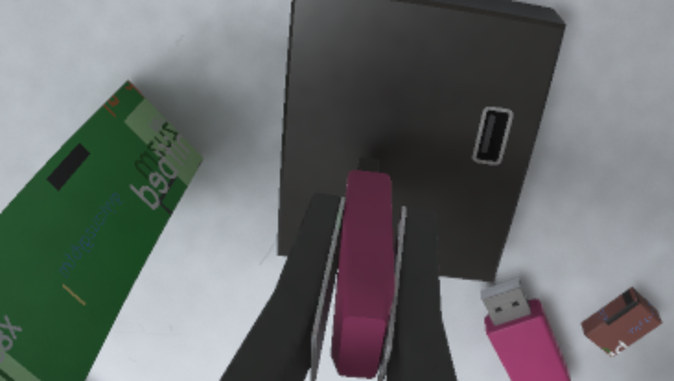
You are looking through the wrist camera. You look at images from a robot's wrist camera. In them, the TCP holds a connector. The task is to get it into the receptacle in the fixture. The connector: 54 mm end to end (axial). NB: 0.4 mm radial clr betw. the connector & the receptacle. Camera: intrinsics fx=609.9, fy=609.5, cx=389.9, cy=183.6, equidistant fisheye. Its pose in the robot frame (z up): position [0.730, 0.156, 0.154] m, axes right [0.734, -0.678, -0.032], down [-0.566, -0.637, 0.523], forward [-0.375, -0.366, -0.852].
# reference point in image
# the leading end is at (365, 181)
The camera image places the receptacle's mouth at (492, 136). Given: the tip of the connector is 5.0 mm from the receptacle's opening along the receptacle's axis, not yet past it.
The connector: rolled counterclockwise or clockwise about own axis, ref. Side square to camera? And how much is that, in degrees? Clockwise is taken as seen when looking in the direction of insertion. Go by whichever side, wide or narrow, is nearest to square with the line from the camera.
Clockwise, 5 deg
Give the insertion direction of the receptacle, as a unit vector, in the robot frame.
[0.00, 0.00, -1.00]
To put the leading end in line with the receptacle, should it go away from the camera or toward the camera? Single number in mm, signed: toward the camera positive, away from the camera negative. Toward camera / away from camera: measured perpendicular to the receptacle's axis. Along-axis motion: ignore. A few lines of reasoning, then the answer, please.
Leading end at (365, 181), receptacle at (492, 136)
Gap along the axis ≈ 5.0 mm
Pushed straight in, it lands at (367, 170)
Its miss has a component of 27.9 px away from the camera
Scale that way ≈ 3.83 px/mm
Offset = 27.9 / 3.83 = 7.3 mm
=> 7.3
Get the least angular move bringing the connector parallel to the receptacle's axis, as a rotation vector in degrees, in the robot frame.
[0, -4, 0]
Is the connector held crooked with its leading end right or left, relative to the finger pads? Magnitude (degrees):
Left, 4 deg
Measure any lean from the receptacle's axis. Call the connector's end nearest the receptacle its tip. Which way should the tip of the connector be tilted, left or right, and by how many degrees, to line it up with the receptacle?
Right, 3 degrees
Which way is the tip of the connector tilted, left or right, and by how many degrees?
Left, 3 degrees
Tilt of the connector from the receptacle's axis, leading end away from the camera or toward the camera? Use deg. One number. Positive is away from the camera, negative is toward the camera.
3
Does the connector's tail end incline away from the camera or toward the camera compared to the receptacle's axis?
Toward
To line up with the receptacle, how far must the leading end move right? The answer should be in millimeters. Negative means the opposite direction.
29.1
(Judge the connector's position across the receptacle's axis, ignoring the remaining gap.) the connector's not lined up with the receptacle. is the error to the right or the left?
to the left
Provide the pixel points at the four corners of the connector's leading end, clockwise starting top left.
(359, 156), (379, 158), (372, 204), (353, 202)
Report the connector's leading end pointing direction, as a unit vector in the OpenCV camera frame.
[-0.02, -0.48, 0.88]
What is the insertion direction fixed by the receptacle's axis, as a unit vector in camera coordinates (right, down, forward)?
[0.03, -0.52, 0.85]
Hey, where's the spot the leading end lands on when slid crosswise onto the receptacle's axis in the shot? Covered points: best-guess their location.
(495, 146)
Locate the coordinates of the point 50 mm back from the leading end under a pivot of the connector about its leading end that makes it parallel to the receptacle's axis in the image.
(346, 343)
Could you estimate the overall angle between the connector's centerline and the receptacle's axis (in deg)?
4 deg
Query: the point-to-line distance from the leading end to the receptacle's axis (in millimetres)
30.0 mm
